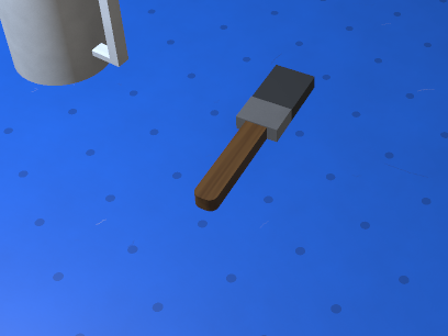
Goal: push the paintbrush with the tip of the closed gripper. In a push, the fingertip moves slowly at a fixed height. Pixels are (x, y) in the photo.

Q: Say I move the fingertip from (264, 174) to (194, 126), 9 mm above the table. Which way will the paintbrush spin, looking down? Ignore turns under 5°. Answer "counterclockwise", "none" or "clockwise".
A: clockwise
